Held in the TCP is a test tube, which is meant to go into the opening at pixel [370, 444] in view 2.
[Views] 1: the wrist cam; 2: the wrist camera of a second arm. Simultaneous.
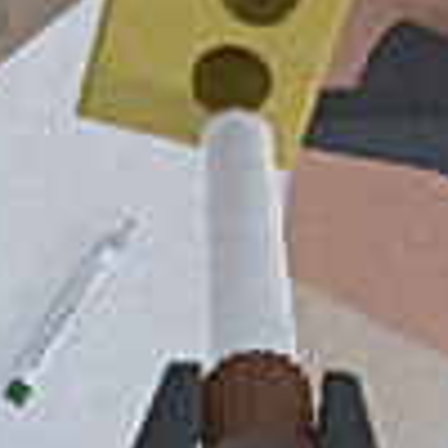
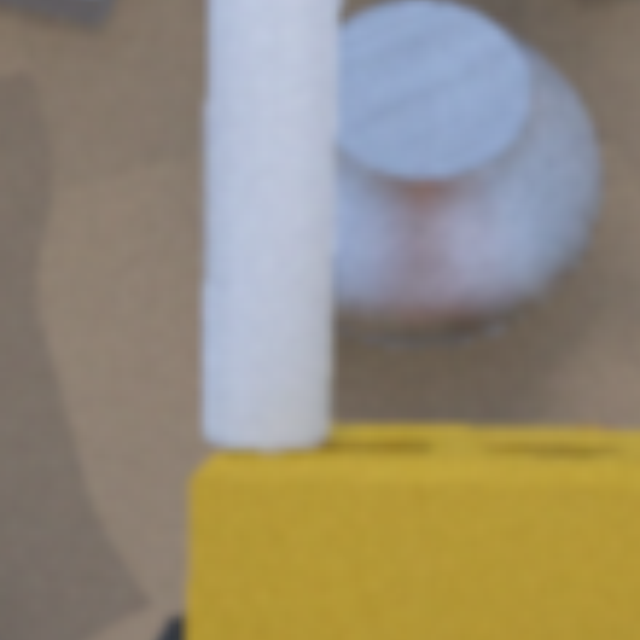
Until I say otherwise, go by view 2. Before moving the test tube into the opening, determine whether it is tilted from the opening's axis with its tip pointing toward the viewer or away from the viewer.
Away
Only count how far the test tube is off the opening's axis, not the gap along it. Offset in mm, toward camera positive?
2 mm
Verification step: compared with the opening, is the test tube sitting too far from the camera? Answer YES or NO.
NO
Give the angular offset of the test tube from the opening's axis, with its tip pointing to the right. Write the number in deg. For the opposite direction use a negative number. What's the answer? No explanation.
-0.4
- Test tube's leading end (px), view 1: (235, 137)
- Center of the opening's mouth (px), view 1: (230, 82)
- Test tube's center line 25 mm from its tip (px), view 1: (242, 227)
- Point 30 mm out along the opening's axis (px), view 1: (222, 186)
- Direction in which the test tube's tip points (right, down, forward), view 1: [-0.04, -0.48, 0.87]
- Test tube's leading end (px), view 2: (265, 440)
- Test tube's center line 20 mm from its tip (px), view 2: (270, 200)
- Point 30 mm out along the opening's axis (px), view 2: (376, 90)
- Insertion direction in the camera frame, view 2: [-0.02, 1.00, 0.05]
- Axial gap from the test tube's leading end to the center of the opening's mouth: 0 mm
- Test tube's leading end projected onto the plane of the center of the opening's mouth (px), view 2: (265, 445)
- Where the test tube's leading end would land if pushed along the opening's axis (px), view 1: (235, 136)
